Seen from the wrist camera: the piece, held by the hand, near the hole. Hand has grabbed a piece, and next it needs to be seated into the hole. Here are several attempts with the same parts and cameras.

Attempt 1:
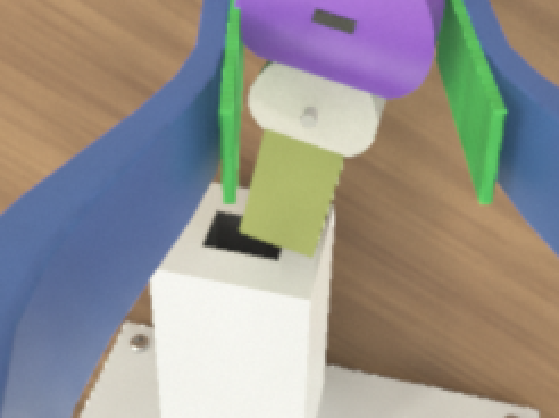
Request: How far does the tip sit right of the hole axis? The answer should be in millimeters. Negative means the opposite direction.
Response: +6
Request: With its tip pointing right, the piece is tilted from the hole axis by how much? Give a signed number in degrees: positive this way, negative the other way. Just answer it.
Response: -11
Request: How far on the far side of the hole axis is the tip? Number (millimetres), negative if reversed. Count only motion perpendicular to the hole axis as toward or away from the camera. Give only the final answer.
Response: -2
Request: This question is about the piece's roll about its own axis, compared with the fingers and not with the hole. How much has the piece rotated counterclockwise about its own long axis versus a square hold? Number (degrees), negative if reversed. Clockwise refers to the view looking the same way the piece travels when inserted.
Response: -16
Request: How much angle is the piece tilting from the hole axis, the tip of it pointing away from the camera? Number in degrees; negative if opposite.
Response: -2
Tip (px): [282, 229]
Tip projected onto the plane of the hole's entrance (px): [281, 243]

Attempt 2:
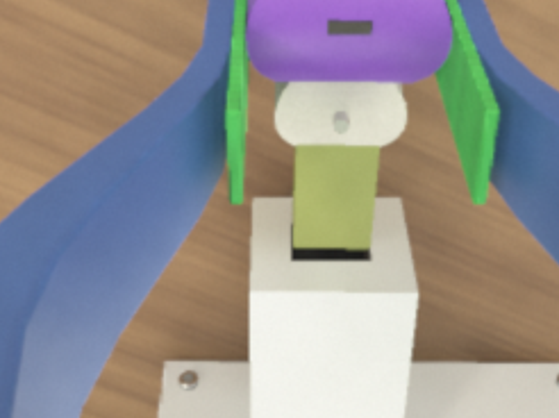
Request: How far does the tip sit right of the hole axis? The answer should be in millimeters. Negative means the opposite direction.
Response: 0
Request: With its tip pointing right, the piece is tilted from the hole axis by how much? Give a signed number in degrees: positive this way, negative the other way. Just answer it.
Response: 0
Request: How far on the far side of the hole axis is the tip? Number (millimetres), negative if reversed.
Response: 0
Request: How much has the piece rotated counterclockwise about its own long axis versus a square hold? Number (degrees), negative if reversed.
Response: 0
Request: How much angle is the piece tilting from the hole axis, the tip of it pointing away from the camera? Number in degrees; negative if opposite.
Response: 0
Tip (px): [330, 231]
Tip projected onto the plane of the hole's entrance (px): [329, 242]

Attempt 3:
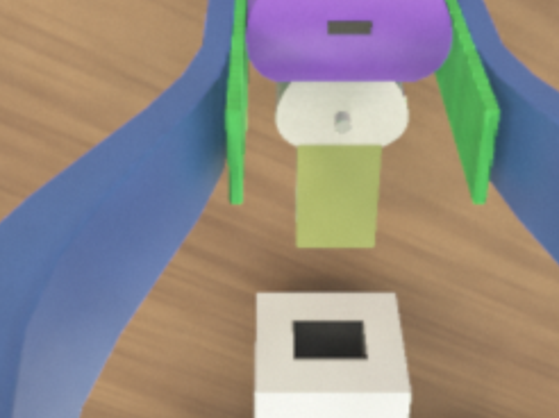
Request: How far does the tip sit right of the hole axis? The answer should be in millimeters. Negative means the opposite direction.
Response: 0
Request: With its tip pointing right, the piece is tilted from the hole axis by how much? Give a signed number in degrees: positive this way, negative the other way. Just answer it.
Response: 0
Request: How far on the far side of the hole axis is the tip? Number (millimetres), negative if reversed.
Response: 0
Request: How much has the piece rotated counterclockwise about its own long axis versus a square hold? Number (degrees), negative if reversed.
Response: 0
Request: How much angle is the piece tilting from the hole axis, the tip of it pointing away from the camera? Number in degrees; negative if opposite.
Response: 0
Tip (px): [333, 230]
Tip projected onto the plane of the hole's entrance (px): [329, 339]
